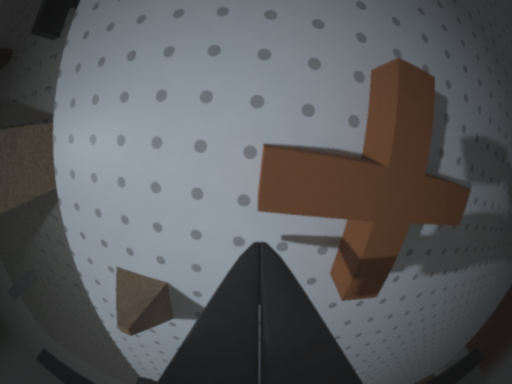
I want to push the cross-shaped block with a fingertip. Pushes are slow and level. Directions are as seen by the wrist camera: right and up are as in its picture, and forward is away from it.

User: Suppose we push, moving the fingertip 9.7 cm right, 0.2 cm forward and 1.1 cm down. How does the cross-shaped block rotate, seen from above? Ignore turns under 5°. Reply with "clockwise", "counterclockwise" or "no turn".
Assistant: counterclockwise
